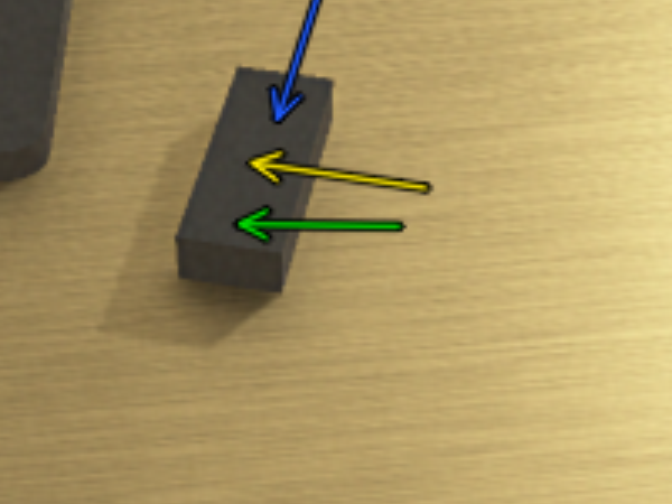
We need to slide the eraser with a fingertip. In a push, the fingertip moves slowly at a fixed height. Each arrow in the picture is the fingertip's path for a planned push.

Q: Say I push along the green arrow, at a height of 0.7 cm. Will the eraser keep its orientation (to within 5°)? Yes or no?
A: No

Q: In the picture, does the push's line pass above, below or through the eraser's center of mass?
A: Below it

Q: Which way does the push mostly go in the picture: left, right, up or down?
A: left

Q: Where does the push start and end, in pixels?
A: From (399, 226) to (239, 224)
